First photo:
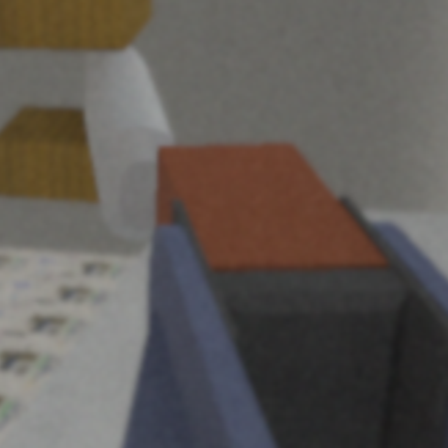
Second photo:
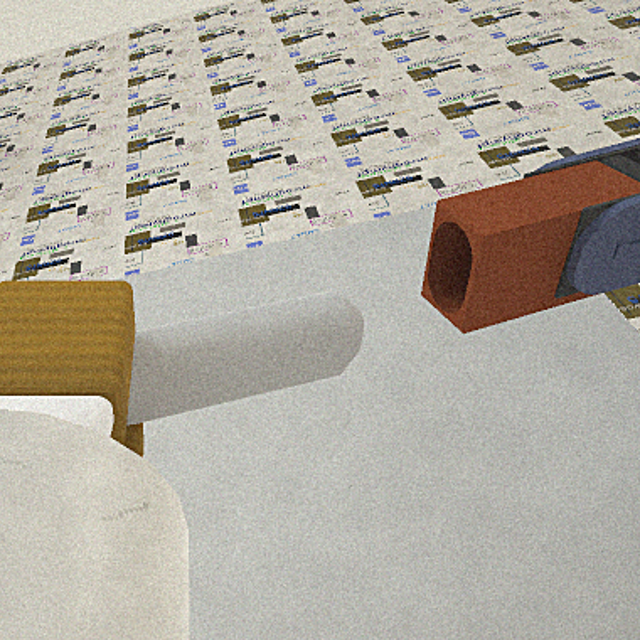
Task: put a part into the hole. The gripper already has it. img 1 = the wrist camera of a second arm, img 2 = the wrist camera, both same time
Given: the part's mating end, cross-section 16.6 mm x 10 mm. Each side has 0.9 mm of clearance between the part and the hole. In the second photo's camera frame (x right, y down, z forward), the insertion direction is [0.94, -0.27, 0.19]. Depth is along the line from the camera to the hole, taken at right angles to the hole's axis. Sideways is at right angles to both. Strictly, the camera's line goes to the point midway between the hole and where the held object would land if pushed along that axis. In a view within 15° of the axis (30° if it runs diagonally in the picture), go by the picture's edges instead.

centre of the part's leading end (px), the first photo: (142, 196)
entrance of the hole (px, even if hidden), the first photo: (218, 234)
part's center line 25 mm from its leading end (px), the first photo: (125, 132)
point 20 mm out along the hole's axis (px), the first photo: (193, 180)
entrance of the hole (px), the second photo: (448, 268)
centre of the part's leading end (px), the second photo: (353, 329)
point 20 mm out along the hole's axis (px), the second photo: (353, 294)
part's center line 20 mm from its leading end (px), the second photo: (250, 352)
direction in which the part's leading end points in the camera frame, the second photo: [0.95, -0.22, 0.23]
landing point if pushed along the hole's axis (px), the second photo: (465, 298)
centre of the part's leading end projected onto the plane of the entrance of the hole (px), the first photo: (163, 259)
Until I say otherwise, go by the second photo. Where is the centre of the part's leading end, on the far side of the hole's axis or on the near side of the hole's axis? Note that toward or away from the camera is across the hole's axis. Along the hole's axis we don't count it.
near side
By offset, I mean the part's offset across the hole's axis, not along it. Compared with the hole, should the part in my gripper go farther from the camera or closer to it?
It should go farther from the camera.
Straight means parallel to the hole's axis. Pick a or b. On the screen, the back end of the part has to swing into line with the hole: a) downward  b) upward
a
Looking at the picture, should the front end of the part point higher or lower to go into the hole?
higher
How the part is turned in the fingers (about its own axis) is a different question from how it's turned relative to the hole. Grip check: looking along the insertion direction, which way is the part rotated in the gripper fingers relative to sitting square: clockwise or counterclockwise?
Counterclockwise
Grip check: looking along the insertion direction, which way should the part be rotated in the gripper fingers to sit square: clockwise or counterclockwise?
Clockwise
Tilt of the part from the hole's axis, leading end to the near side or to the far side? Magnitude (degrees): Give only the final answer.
far side, 2°
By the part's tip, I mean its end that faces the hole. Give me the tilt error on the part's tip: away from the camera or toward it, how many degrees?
Away from the camera, 2°
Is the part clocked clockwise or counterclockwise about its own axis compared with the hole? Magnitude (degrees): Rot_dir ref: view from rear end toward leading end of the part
0°
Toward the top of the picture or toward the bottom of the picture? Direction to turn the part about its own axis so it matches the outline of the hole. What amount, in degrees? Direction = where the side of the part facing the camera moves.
0°
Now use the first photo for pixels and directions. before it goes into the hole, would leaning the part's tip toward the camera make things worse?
no
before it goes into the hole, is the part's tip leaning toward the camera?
no
